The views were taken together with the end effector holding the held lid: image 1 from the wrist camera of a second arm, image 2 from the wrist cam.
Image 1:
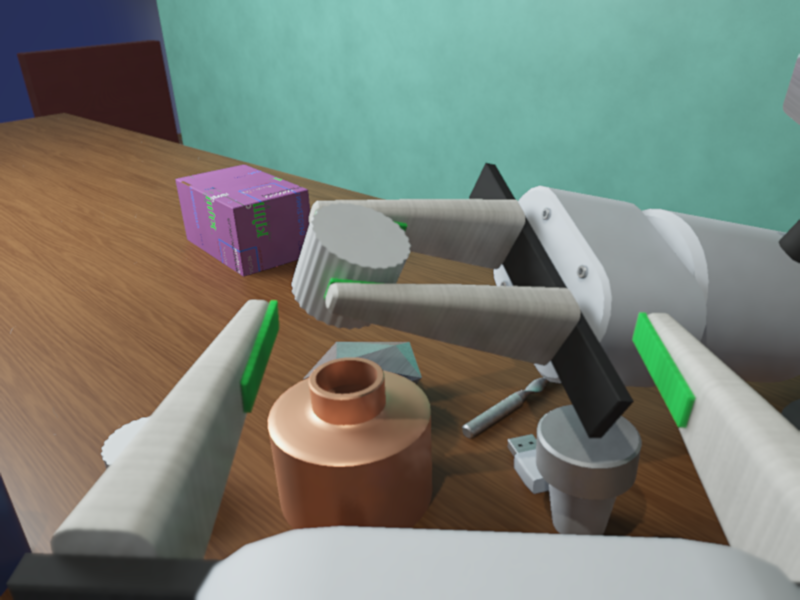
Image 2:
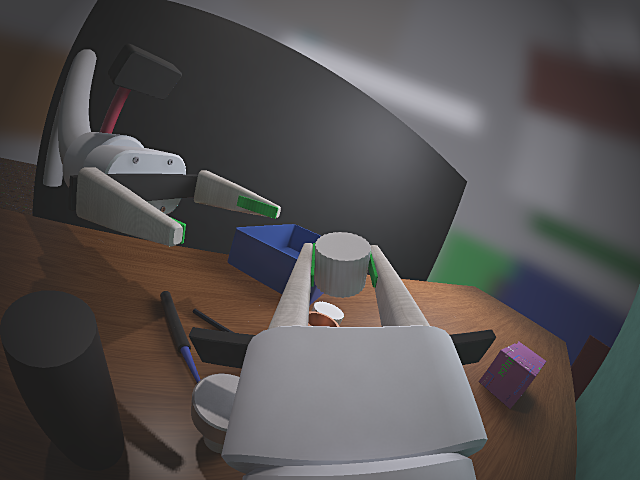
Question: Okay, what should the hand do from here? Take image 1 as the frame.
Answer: Swing the held lid's top 19 degrees left and 17 degrees away from the camera, pivoting on its lower end. Then guide it straight on.
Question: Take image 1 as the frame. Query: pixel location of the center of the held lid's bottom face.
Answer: x=339, y=294
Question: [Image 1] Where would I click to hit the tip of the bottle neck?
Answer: x=346, y=376
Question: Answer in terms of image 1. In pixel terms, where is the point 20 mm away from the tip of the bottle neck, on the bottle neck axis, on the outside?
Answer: x=342, y=330
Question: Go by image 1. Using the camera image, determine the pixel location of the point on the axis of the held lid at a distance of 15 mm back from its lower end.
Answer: x=350, y=263
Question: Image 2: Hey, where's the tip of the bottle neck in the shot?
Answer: x=321, y=322
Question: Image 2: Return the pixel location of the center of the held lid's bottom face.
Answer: x=340, y=280
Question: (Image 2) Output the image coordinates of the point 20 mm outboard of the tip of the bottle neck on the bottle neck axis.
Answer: x=331, y=299
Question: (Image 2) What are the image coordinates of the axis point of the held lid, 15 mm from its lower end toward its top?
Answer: x=341, y=262
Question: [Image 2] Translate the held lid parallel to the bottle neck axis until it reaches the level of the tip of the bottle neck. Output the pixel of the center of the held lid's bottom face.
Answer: x=321, y=322
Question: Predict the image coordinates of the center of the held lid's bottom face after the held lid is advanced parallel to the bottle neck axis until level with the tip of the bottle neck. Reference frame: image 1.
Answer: x=346, y=376
